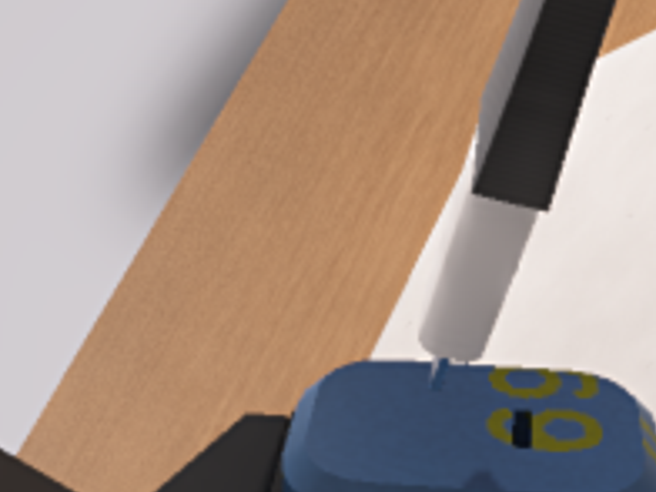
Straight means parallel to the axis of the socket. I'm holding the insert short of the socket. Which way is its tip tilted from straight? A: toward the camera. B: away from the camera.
B

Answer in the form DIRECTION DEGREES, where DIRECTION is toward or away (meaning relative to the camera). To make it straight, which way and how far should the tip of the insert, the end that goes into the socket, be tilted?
toward 17

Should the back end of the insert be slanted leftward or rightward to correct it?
It should be slanted leftward.

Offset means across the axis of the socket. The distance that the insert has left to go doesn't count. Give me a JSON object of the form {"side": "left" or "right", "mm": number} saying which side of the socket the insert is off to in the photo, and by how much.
{"side": "left", "mm": 6.6}

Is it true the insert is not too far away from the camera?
No
